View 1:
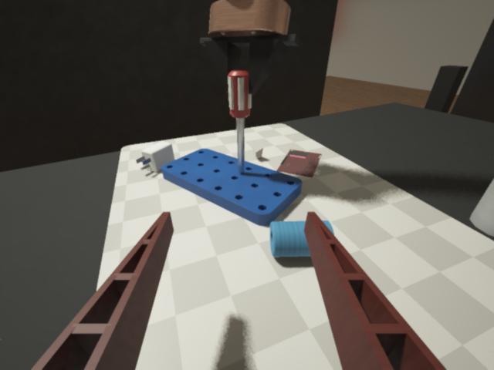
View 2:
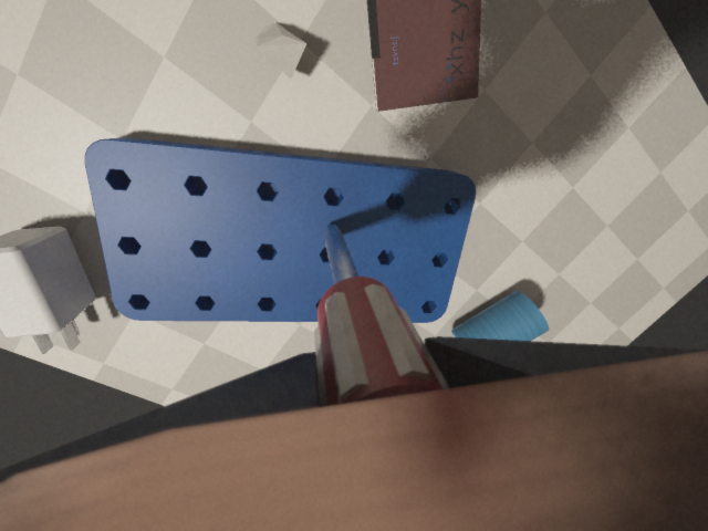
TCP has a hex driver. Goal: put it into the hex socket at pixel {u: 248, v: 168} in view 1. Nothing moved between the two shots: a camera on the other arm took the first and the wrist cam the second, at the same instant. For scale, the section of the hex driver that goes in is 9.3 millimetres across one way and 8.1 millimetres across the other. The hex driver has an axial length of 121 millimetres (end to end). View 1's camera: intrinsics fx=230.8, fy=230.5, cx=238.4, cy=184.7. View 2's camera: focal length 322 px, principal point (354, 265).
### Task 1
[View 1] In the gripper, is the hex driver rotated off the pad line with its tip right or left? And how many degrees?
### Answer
0°

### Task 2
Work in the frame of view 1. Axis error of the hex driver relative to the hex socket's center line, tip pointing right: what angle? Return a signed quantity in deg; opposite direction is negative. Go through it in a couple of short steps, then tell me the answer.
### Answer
Tip at (241, 171)
50 mm back along its center line: (240, 135)
If it were straight, that would be at (240, 135)
The difference has a component of 0.1 px right
At about 0.82 px/mm, that's 0.1 / 0.82 = 0.1 mm
Its rear end leans asin(0.1 / 50) = 0° that way
=> 0

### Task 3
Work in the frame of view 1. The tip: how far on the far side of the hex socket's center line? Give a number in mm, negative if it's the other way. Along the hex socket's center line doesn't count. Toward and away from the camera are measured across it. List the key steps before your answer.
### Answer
View 1: tip at (241, 171), hex socket at (248, 168)
View 2: tip at (332, 232), hex socket at (333, 197)
Let g be the gap along the axis, d the offset away from view 1's camera, and s the offset to the right in view 1
s ≈ -10.4 mm
In view 1 it looks -3.5 mm out along the axis: 0.88 g + 0.47 d + 0.01 s = -3.5
In view 2 it looks 15.5 mm out along the axis: 0.23 g - 0.97 d - 0.13 s = 15.5
Solving: g = 3.5 mm, d = -13.8 mm
=> -13.8

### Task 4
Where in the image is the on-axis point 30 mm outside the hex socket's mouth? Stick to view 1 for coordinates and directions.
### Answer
(248, 148)

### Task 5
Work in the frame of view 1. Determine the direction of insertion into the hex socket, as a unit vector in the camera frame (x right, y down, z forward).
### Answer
[0.03, 0.85, 0.53]

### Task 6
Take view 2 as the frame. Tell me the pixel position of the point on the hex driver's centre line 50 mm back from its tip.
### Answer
(344, 273)

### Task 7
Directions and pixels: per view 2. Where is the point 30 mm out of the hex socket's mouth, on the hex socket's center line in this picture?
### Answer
(340, 212)

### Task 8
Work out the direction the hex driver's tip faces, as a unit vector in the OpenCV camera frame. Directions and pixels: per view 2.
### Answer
[-0.16, -0.40, 0.90]

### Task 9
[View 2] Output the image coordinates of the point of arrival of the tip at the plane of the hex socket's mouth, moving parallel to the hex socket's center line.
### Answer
(331, 230)

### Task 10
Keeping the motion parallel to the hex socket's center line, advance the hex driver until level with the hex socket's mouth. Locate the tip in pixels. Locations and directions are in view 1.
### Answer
(241, 173)
